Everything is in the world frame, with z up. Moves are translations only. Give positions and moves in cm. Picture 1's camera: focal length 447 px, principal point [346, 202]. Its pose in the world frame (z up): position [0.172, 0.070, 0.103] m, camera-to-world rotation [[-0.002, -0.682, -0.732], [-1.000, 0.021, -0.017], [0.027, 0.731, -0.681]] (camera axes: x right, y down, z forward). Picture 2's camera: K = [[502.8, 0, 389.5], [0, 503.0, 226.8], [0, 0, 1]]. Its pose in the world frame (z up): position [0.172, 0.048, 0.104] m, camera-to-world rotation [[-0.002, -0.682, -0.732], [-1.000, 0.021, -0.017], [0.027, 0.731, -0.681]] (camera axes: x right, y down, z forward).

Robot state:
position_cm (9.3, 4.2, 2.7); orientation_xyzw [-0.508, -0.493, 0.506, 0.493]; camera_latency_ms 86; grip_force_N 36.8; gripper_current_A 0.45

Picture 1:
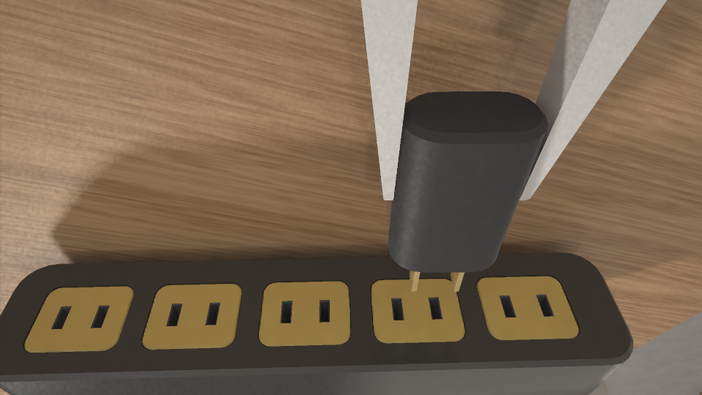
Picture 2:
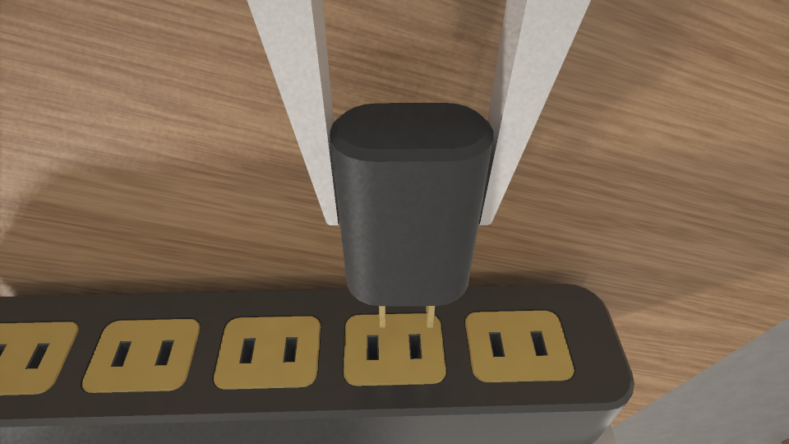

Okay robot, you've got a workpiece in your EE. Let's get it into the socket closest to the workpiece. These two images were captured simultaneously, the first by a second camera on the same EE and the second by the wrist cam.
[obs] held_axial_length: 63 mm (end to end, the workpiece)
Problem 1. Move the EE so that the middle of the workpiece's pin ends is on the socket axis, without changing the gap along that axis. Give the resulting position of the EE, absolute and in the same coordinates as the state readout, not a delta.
(9.3, 4.5, 2.6)
